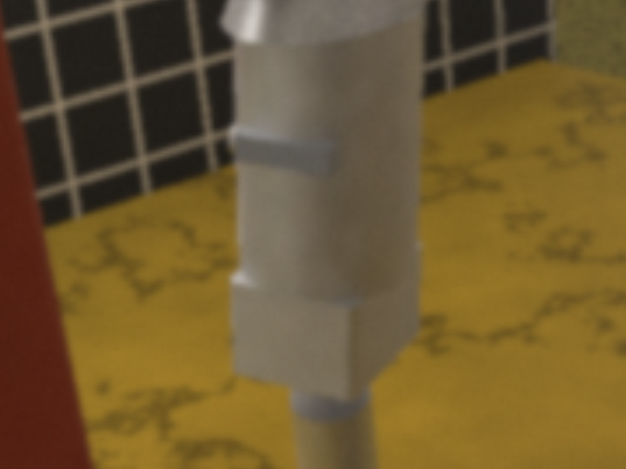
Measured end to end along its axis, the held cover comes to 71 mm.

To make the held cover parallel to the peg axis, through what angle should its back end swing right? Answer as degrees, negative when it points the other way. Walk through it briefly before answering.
Bottom at (327, 353)
30 mm back along its center line: (328, 39)
If it were straight, that would be at (293, 39)
The difference has a component of 35.1 px right
At about 11.83 px/mm, that's 35.1 / 11.83 = 3.0 mm
Its back end leans asin(3.0 / 30) = 6° that way, so its bottom points left
Final answer: -6
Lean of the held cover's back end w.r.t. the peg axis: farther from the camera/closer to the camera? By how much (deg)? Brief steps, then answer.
If it were straight, the held cover would be seen about 63° from end-on
It's seen about 62° from end-on
Its back end leans 63 - 62 = 1° closer to the camera, so its bottom points farther from the camera
Final answer: closer, 1 deg
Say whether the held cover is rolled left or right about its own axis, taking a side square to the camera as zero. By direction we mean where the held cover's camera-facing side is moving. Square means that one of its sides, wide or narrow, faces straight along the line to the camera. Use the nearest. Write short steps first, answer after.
Across its bottom, its midline runs from (268, 339) to (389, 367)
Square to the camera, that would run from (260, 352) to (395, 353)
So it's rolled about 26° left
Final answer: left
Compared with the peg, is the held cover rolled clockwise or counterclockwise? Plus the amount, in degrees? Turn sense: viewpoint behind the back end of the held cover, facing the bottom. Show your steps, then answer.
Across its bottom, its midline runs from (268, 339) to (389, 367)
Matched to the peg, that would run from (260, 351) to (395, 354)
So it's rolled about 24° clockwise
Final answer: clockwise, 24 deg
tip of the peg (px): (330, 394)
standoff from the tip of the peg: 4.3 mm
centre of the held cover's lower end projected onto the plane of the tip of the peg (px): (332, 394)
